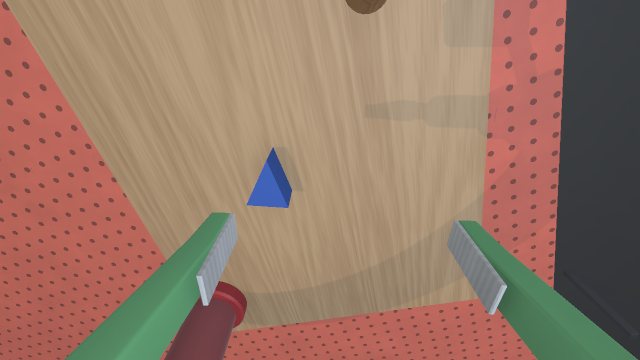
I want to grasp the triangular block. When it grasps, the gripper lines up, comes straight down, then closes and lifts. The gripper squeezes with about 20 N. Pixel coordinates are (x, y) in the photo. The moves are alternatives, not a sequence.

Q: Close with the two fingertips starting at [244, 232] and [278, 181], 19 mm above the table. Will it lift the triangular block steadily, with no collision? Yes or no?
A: No

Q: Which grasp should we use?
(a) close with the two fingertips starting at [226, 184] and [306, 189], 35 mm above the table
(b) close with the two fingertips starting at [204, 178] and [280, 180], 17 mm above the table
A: (a)
